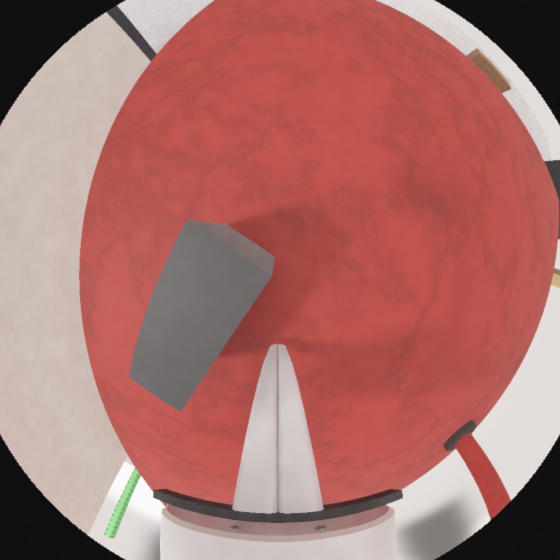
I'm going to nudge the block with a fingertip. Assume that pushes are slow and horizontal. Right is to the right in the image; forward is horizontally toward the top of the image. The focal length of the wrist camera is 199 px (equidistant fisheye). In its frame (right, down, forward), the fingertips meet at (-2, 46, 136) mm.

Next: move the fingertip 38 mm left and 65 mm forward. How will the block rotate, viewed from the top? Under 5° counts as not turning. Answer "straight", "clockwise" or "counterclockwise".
counterclockwise
